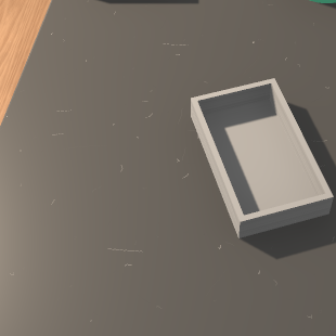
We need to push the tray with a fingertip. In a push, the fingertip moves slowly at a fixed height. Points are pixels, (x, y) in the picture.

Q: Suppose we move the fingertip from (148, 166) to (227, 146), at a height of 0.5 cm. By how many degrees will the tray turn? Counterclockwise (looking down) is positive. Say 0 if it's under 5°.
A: -20
